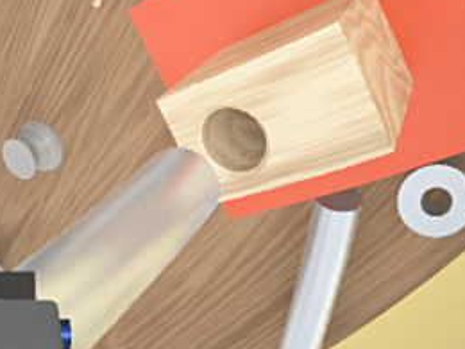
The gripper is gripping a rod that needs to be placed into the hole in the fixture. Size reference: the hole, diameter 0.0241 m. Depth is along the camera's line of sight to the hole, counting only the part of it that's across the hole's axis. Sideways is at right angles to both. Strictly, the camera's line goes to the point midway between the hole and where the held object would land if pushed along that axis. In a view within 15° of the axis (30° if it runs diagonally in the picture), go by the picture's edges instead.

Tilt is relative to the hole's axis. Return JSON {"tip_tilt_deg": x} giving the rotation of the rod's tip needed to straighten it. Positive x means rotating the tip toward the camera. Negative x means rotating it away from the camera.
{"tip_tilt_deg": 4}

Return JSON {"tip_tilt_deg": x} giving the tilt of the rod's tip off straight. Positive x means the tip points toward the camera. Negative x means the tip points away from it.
{"tip_tilt_deg": -4}

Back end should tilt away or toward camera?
away

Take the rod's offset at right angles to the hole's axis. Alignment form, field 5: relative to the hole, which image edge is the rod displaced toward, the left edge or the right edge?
Left edge

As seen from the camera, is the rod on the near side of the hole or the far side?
near

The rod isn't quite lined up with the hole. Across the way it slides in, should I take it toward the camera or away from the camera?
away

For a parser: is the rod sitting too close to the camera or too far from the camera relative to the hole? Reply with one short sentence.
It is too close to the camera.
